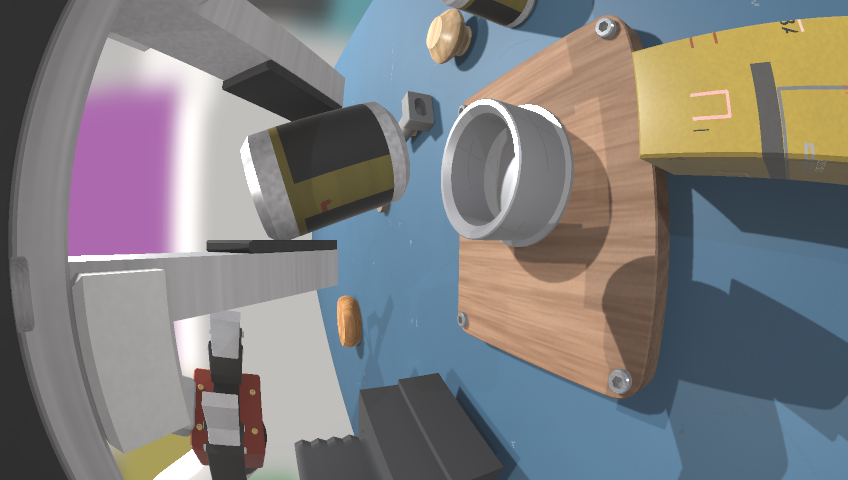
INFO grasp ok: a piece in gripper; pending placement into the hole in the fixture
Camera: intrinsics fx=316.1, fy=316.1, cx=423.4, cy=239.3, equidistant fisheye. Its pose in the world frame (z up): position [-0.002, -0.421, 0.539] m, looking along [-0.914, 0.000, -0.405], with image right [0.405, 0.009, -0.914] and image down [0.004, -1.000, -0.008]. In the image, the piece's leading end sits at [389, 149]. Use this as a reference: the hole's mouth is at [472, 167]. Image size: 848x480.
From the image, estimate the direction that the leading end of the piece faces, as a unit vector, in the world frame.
[0.01, 0.36, -0.93]
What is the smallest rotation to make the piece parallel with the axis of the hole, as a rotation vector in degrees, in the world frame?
[-21, 0, 0]
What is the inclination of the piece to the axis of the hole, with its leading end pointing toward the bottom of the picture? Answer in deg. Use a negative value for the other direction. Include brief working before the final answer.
Leading end at [389, 149]
30 mm back along its center line: [259, 191]
If it were straight, that would be at [254, 140]
The difference has a component of 49.9 px toward the bottom of the picture
At about 4.82 px/mm, that's 49.9 / 4.82 = 10.4 mm
Its rear end leans asin(10.4 / 30) = 20° that way, so its leading end points toward the top of the picture
=> -20
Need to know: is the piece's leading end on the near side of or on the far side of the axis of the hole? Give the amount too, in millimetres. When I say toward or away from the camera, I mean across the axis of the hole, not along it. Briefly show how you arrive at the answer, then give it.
Leading end at [389, 149], hole at [472, 167]
Gap along the axis ≈ 26.8 mm
Pushed straight in, it lands at [487, 162]
Its miss has a component of 14.1 px to the near side
Scale that way ≈ 2.0 px/mm
Offset = 14.1 / 2.0 = 7.0 mm
=> Near side, 7.0 mm
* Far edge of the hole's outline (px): [446, 163]
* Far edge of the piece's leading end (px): [375, 150]
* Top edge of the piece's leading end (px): [380, 108]
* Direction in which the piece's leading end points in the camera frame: [0.86, -0.35, 0.37]
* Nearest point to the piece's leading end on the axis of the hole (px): [380, 157]
